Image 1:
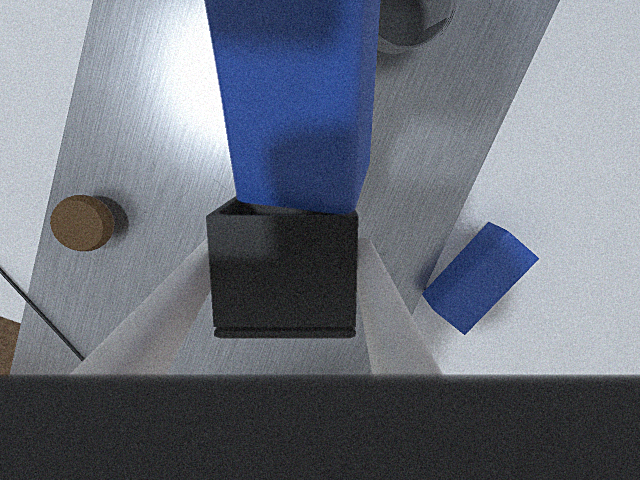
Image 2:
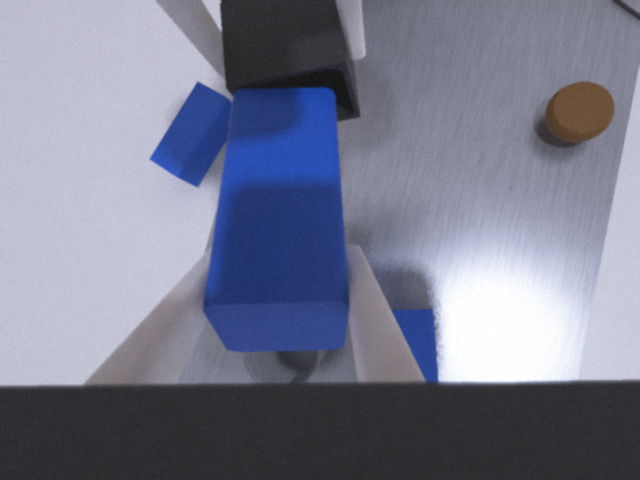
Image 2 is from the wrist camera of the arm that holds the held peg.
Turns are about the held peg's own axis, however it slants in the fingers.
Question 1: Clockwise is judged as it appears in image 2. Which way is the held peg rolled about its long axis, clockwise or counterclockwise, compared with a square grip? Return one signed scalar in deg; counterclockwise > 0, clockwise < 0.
0

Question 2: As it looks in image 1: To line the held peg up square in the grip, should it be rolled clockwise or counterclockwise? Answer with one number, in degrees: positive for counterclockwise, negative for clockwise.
0

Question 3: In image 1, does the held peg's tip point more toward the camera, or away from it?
away
